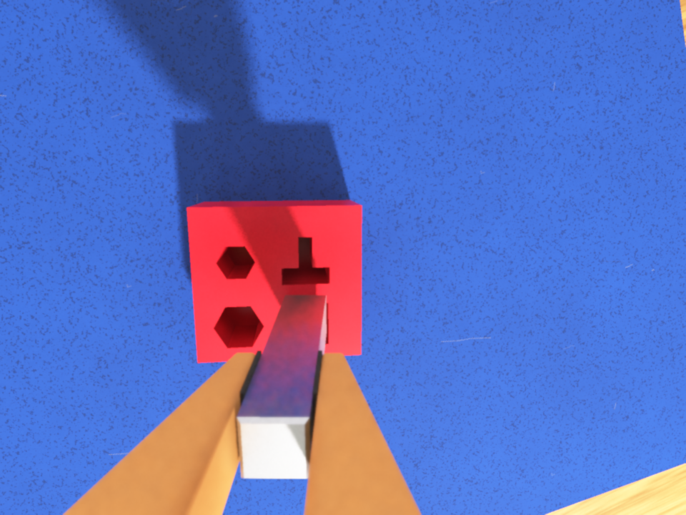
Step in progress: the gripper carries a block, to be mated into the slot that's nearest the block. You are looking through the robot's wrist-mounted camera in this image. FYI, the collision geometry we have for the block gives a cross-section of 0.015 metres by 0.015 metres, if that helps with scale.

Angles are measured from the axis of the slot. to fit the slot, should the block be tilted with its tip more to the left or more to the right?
left
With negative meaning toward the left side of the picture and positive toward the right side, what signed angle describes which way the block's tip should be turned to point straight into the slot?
-7°
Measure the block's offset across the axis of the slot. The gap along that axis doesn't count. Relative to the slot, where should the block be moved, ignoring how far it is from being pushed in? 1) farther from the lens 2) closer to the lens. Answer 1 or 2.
1
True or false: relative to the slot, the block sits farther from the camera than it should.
False
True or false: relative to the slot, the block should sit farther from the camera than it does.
True
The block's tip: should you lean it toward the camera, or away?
away
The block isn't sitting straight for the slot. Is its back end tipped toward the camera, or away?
Away
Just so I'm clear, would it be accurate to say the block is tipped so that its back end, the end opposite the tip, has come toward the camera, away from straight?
No
